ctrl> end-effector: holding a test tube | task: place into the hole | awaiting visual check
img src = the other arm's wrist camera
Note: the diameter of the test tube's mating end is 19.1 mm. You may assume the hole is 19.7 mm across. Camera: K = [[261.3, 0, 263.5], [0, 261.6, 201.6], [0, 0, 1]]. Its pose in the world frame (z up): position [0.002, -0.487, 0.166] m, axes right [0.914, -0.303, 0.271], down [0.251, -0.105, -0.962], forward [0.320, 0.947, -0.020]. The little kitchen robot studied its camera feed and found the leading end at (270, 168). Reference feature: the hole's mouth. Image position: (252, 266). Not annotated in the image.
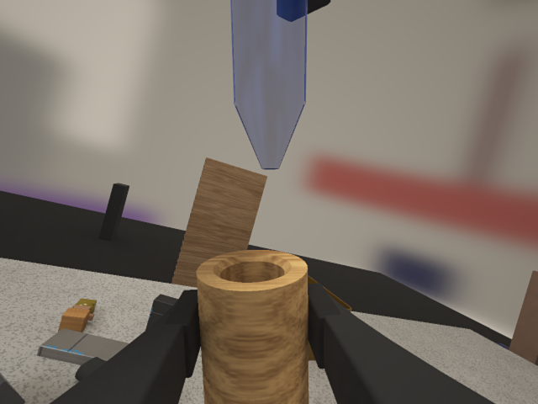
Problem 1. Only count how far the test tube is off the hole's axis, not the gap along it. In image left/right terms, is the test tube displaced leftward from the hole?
No
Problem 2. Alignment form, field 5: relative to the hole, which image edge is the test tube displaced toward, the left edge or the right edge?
Right edge
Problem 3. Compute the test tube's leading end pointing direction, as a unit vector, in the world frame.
[0.32, 0.08, -0.94]
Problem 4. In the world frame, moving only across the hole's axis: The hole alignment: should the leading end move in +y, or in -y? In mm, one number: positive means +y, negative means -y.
5.0
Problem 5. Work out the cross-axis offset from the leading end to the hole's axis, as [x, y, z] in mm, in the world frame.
[-4.6, 5.0, -1.5]
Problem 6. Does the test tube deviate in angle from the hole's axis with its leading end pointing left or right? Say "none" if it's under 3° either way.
none
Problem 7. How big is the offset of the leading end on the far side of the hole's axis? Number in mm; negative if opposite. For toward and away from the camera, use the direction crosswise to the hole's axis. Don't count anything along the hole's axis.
-3.4
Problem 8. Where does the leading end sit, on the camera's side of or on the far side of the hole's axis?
camera's side
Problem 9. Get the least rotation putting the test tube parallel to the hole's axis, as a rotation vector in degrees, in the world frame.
[-4, 1, -1]
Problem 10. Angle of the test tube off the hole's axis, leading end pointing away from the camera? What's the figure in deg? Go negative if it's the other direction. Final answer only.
4
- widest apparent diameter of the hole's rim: 65 px
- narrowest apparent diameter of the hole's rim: 23 px
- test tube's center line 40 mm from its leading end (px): (268, 7)
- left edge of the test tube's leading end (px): (261, 169)
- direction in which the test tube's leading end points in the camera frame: [0.01, 0.98, 0.19]
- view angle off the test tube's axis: 86°
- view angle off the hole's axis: 69°
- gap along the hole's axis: 29.3 mm
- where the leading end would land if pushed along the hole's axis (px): (272, 269)
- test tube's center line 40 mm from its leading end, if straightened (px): (266, 14)
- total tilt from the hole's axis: 4°
